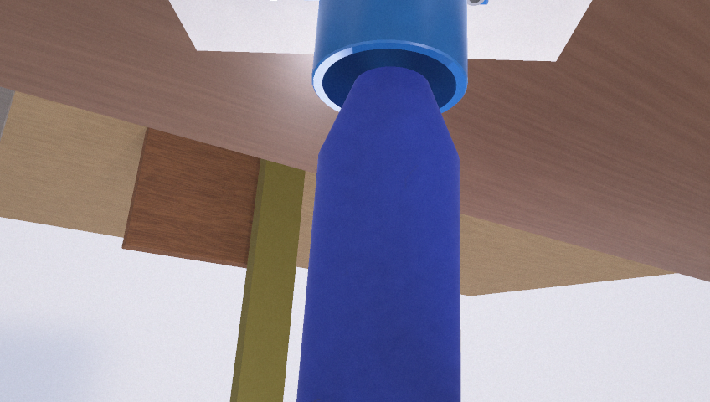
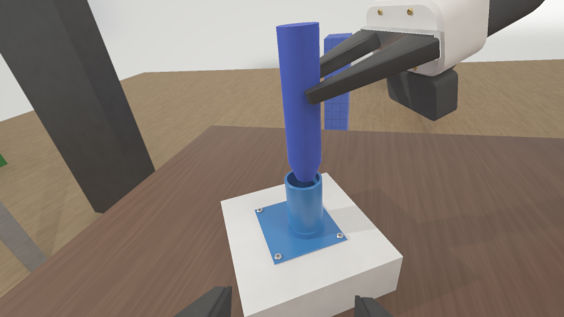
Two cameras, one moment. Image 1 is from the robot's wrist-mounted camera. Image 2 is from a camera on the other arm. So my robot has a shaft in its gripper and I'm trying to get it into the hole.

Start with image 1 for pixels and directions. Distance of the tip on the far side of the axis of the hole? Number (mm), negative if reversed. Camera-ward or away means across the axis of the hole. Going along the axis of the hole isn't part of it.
-2.3
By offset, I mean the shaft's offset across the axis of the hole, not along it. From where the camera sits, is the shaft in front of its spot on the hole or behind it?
in front
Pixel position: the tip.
[391, 87]
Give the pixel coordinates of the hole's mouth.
[388, 88]
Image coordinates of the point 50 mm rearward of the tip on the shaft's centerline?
[381, 309]
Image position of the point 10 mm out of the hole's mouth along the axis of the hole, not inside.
[386, 127]
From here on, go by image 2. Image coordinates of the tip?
[305, 176]
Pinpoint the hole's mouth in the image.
[303, 177]
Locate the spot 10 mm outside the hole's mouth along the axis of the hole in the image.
[302, 169]
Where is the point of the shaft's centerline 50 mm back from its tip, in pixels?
[303, 128]
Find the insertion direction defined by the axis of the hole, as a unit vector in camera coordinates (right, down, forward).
[0.09, 0.86, 0.51]
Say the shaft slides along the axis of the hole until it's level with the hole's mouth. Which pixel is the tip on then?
[305, 177]
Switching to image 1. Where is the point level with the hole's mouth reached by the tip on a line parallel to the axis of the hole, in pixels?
[391, 83]
